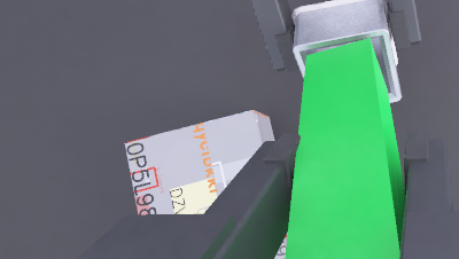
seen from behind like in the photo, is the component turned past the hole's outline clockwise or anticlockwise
anticlockwise
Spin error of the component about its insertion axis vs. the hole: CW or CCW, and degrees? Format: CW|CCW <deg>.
CCW 5
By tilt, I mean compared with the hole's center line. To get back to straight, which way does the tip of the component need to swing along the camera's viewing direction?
Toward the camera
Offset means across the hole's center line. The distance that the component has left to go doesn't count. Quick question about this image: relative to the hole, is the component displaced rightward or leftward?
It's displaced leftward.
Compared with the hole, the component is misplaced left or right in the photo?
Left
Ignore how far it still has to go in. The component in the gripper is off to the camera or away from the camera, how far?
To the camera, 3.6 mm.
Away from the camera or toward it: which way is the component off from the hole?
toward
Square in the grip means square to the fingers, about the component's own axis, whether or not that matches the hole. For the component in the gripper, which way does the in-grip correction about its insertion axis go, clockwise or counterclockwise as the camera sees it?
clockwise
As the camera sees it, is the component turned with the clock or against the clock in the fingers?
against
